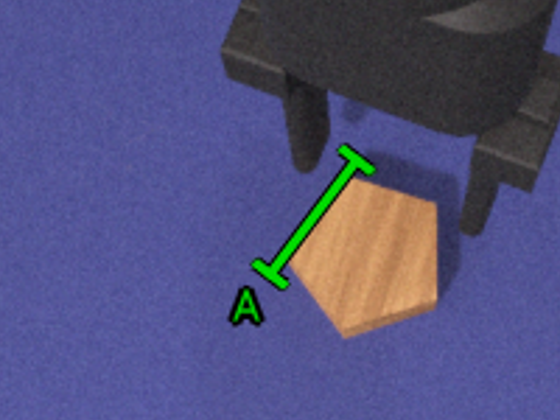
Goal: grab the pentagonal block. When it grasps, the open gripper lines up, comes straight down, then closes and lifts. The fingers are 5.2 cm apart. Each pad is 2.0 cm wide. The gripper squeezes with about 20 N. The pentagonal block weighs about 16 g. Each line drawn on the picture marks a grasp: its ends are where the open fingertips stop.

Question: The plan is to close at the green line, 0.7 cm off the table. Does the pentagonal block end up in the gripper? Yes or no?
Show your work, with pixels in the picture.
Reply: Open fingertips: (270, 274) and (356, 160)
Way in: clear.
The fingers overlap it by 0.7 cm from their tips.
Width at the pads: 3.6 cm
Once gripped, the pads press on it about 20° from head-on.
Weight: about 16 g
Center of mass: (369, 257), 2.0 cm horizontally from the middle of where it's gripped
The pads can hold that.
Answer: Yes
